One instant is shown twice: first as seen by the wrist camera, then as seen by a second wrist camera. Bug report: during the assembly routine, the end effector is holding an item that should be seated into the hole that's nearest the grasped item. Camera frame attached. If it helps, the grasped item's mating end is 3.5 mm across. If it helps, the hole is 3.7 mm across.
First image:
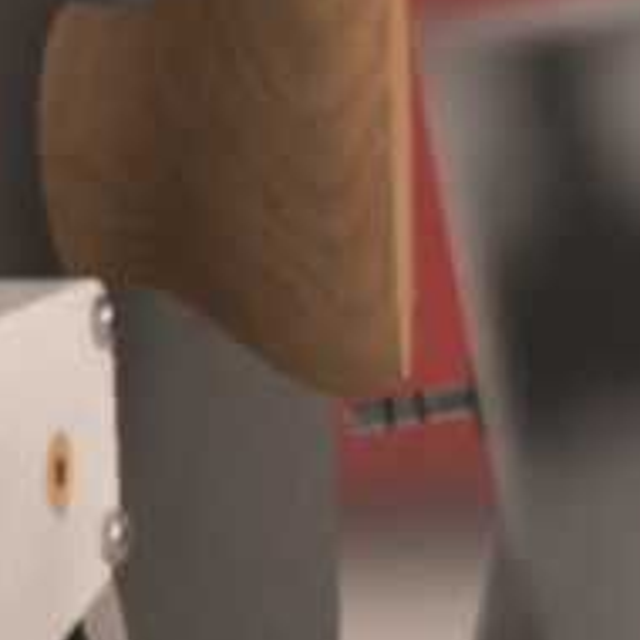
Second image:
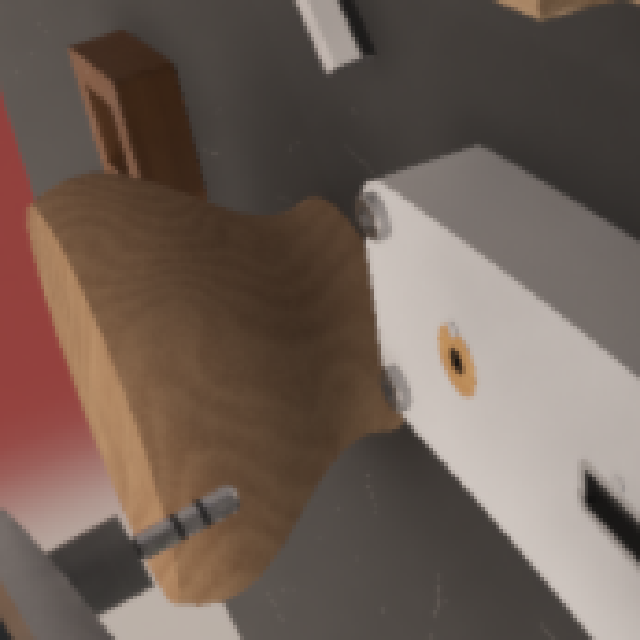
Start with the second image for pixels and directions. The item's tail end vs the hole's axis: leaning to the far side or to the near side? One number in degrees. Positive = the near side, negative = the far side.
-3.9

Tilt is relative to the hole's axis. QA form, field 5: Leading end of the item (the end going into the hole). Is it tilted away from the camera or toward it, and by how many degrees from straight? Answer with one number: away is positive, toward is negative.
-3.9°

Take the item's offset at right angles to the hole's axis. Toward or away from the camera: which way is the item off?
Away from the camera

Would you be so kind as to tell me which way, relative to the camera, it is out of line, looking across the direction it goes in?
Away from the camera

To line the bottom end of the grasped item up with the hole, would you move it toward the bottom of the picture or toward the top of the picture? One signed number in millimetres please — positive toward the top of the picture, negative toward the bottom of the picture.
5.6

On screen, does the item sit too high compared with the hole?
No

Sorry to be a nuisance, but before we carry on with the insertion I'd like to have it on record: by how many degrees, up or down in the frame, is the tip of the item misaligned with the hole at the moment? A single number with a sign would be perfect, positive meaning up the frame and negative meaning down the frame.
+8.3°
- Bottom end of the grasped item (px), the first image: (348, 418)
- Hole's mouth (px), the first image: (59, 472)
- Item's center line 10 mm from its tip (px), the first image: (437, 403)
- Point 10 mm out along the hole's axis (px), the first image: (149, 471)
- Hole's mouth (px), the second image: (456, 360)
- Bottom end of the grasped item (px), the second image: (236, 495)
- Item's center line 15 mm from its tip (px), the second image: (128, 554)
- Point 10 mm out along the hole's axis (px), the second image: (388, 387)
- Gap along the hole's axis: 32.5 mm
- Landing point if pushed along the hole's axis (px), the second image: (465, 405)
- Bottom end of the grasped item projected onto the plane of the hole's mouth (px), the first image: (52, 423)

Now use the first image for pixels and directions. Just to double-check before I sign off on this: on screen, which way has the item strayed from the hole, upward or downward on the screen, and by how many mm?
Upward, 5.4 mm
